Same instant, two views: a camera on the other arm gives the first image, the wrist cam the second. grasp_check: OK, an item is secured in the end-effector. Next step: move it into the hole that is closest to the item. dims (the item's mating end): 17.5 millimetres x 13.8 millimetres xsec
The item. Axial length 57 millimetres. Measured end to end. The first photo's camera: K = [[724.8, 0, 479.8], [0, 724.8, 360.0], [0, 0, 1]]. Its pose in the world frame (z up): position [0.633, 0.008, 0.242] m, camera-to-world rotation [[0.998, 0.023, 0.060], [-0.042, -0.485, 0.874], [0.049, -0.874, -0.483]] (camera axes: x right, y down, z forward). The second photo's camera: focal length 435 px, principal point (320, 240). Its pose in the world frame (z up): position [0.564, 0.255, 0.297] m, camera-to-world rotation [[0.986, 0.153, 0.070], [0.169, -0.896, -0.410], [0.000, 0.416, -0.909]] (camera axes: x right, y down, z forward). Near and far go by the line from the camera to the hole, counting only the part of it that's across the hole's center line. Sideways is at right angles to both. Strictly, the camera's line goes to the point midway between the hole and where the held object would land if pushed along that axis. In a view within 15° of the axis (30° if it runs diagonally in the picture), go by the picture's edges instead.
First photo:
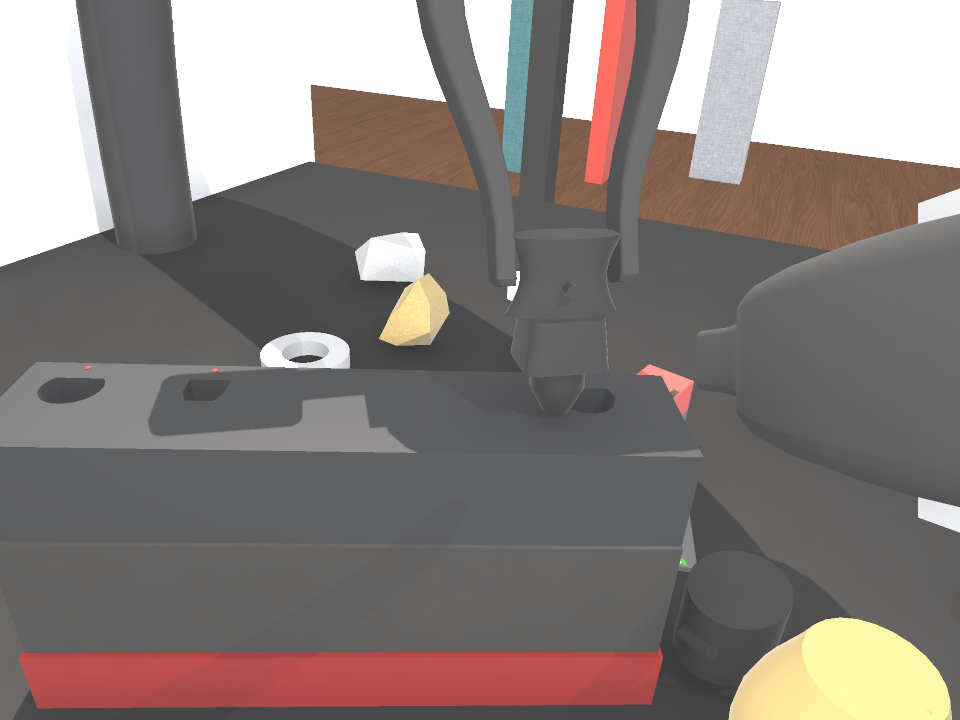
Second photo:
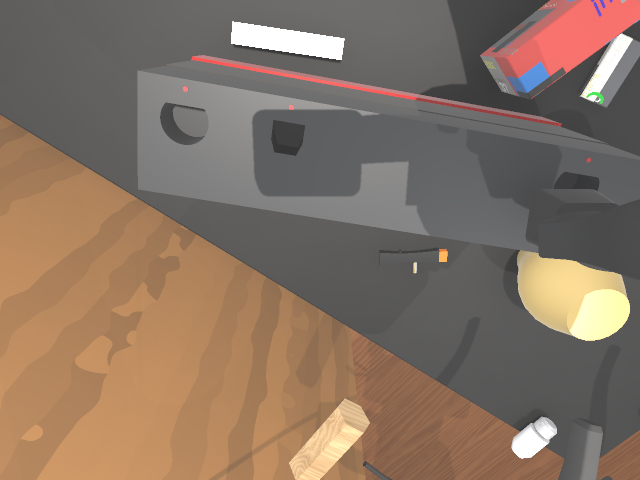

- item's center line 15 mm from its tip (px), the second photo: (559, 216)
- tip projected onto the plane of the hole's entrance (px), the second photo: (539, 205)
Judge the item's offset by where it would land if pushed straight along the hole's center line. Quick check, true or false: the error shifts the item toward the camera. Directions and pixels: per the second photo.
True
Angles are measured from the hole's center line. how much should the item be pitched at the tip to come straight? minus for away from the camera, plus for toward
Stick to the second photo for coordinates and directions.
+4°
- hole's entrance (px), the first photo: (586, 397)
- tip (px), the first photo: (555, 407)
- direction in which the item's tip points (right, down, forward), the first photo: [-0.02, 0.92, 0.39]
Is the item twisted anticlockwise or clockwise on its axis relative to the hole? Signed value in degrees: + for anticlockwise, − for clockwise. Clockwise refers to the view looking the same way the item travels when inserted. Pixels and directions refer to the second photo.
10
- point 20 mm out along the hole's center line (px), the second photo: (602, 203)
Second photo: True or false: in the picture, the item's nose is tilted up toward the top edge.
False
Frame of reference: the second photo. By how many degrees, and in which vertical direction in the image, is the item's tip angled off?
5° down
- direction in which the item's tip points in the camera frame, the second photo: [0.01, -0.31, 0.95]
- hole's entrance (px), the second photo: (575, 187)
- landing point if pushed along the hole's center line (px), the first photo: (554, 413)
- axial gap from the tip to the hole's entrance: 2.4 mm
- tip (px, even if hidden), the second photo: (542, 207)
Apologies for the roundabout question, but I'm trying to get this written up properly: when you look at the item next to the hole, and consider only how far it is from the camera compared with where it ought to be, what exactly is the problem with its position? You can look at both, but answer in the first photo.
It's too close to the camera
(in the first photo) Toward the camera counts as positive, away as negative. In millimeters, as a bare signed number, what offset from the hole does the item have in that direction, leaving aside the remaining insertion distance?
13.0
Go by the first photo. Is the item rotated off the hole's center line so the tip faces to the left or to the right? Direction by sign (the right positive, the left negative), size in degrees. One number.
3
